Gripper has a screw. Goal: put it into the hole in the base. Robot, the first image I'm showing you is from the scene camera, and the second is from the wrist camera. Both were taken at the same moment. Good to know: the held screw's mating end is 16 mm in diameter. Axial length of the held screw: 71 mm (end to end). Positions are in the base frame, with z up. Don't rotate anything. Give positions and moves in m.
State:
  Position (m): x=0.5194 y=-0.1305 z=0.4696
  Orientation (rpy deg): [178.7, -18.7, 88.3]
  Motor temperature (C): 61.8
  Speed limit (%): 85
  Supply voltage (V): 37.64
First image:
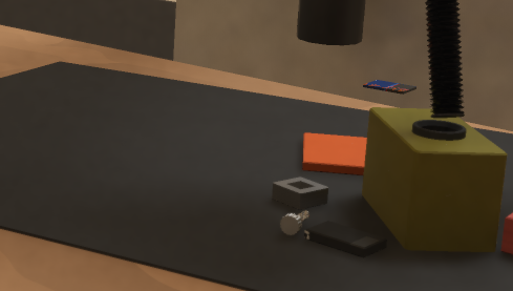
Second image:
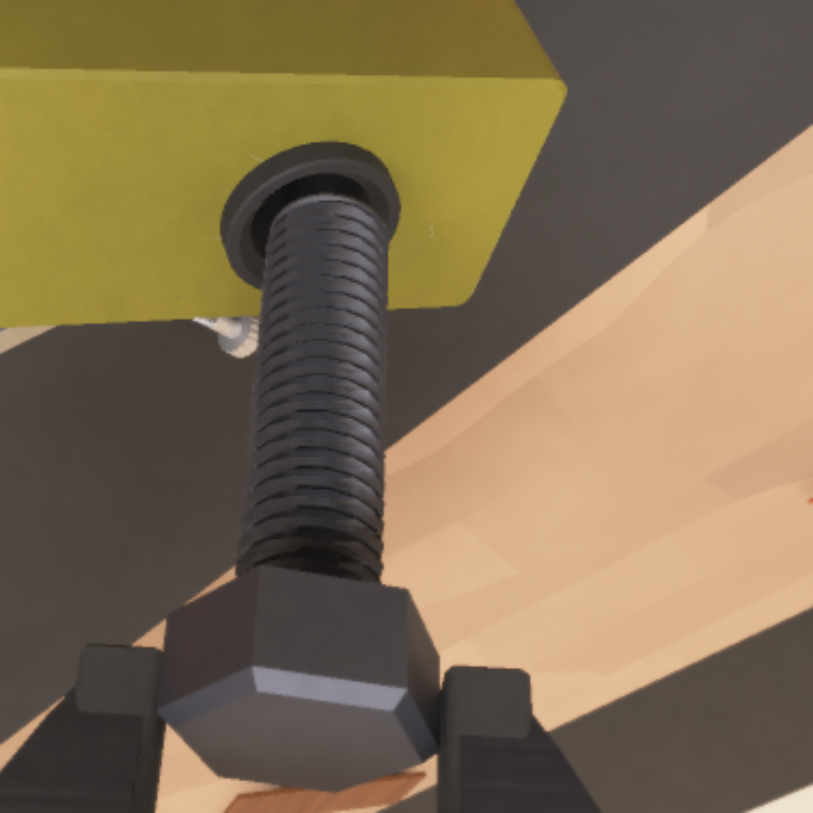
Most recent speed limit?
85%
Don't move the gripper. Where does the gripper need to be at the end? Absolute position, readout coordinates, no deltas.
x=0.5194 y=-0.1305 z=0.4696
